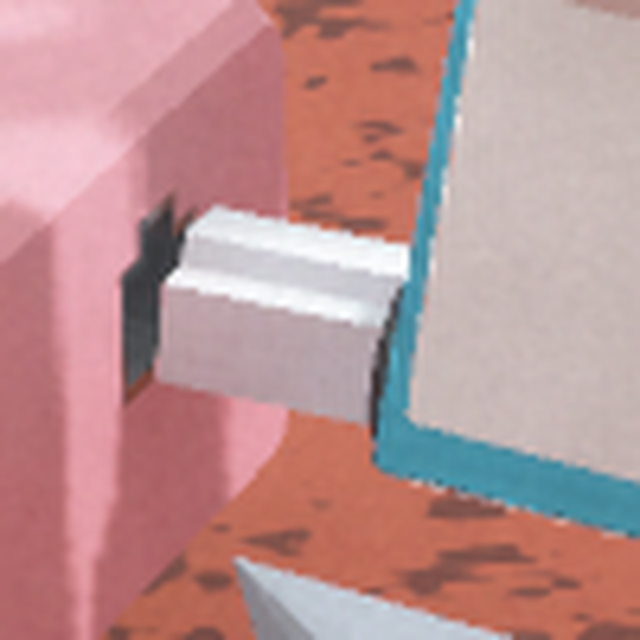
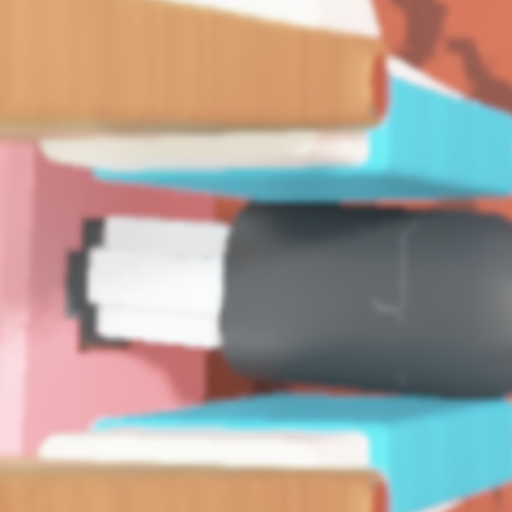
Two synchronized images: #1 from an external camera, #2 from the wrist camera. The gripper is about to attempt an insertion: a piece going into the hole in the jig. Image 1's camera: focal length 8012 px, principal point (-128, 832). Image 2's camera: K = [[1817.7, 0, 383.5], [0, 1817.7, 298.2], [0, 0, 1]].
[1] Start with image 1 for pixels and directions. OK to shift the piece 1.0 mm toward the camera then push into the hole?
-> No. Swing the piece's tail end 6 deg up in the image, pivoting on its tip. Then make that move, and slide it straight in.
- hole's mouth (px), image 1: (159, 305)
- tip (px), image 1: (189, 300)
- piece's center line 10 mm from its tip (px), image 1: (339, 331)
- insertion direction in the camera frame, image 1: [-0.93, -0.11, 0.35]
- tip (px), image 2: (119, 275)
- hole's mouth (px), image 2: (106, 285)
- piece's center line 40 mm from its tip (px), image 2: (486, 308)
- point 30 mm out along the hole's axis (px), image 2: (358, 304)
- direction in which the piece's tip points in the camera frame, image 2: [-0.91, -0.08, 0.41]
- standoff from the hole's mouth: 1.6 mm
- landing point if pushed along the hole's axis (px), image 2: (107, 274)
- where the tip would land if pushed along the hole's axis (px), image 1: (165, 298)

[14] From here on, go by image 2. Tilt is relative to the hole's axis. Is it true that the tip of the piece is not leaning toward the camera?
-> No

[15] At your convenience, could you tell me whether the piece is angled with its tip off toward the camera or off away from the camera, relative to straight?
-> Toward
